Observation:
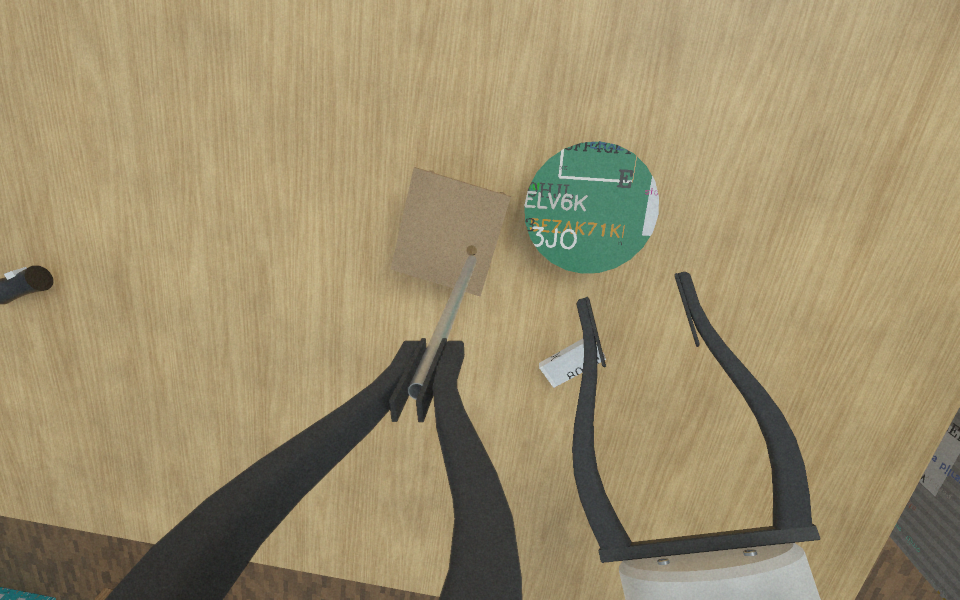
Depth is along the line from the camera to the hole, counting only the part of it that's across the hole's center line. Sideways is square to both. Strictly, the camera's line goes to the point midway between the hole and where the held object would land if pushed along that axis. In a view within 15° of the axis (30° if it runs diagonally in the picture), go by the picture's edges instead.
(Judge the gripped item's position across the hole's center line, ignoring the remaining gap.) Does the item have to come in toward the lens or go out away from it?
out
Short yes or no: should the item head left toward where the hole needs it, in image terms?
Yes
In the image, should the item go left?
Yes
